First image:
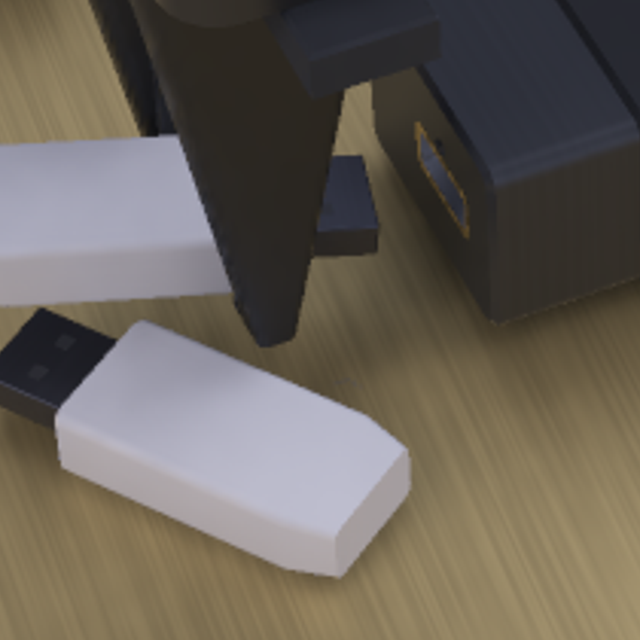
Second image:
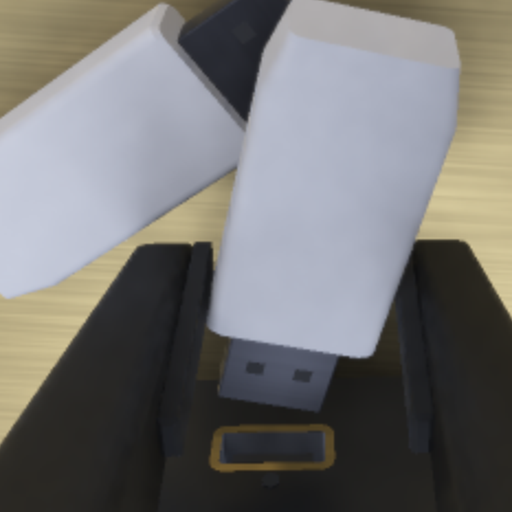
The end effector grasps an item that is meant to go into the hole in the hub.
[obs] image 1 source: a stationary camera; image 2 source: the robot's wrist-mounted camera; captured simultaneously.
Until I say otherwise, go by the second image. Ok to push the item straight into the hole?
Not yet. Swing the item's rear end 13° left and 8° away from the camera, pivoting on its tip. Then guide it straight in.
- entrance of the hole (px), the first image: (442, 180)
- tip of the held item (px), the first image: (370, 204)
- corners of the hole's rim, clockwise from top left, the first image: (420, 129), (464, 200), (465, 231), (421, 160)
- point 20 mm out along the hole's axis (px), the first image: (278, 234)
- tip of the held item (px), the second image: (270, 390)
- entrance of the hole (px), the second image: (273, 447)
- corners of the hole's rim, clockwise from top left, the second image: (222, 432), (325, 431), (325, 462), (218, 464)
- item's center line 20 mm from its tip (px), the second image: (307, 263)
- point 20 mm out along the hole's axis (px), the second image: (265, 312)
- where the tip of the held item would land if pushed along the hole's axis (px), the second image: (273, 447)
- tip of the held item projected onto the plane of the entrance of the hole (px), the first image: (442, 180)

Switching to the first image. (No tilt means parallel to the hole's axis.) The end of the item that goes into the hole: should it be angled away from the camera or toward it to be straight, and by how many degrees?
Away from the camera, 4°
